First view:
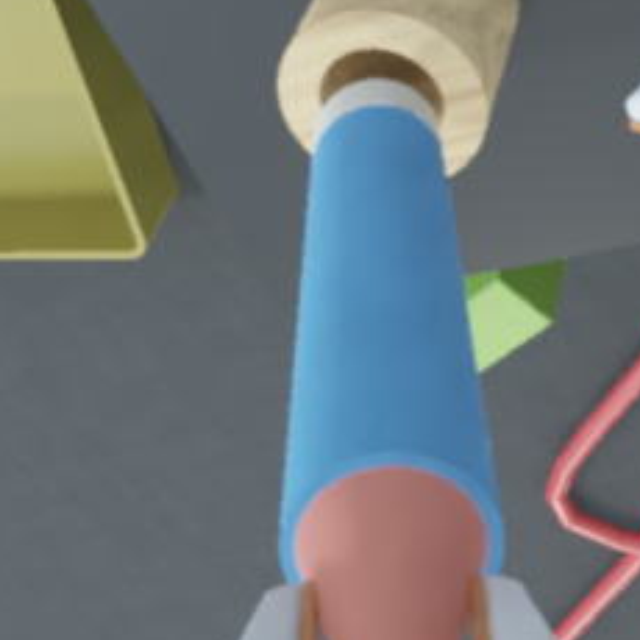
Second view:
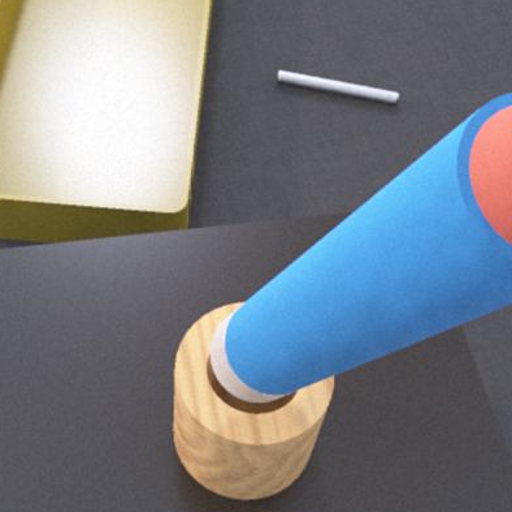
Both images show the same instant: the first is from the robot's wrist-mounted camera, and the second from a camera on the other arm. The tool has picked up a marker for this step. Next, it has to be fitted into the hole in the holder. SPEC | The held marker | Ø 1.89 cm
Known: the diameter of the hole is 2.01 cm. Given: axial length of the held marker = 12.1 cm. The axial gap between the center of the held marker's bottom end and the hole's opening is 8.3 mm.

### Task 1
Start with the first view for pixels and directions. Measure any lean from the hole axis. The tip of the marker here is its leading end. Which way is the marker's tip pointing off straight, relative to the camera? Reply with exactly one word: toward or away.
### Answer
away
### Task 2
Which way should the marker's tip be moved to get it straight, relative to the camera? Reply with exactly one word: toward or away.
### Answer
toward
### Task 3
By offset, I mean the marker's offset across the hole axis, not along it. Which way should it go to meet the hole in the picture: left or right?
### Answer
Left
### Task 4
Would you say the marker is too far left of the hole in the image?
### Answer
No
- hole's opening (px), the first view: (381, 102)
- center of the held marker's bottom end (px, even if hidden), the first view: (377, 136)
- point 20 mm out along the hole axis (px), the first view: (349, 181)
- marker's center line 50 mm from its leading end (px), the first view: (382, 289)
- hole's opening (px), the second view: (254, 369)
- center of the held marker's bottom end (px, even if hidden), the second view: (254, 355)
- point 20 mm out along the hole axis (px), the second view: (263, 321)
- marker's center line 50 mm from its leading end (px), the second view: (352, 297)
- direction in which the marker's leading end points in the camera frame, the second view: [-0.18, 0.27, 0.95]
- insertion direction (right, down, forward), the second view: [0.01, 0.56, 0.83]
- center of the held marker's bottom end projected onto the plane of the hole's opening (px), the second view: (251, 374)
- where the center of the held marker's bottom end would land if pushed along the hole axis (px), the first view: (389, 105)
